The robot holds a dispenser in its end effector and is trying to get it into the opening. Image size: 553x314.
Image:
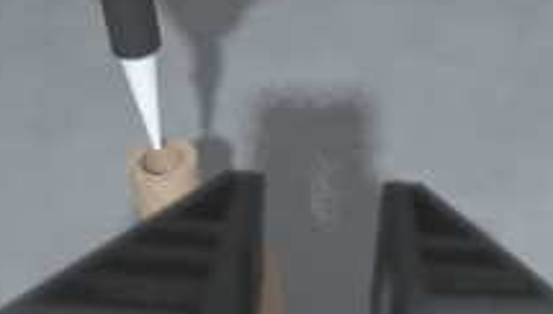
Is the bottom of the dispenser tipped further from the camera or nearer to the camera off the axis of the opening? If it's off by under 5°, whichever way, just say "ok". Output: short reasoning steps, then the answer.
If it were straight, the dispenser would be seen about 51° from end-on
It's seen about 51° from end-on
Its tail end leans 51 - 51 = 0°
Answer: ok
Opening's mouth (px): [162, 160]
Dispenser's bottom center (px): [157, 147]
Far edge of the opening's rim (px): [159, 146]
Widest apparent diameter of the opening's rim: 44 px
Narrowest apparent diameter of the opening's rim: 28 px
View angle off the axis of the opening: 50°
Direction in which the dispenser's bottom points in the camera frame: [0.02, 0.74, 0.67]
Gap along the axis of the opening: 6.2 mm
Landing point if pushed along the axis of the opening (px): [160, 161]
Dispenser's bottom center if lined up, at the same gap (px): [159, 146]
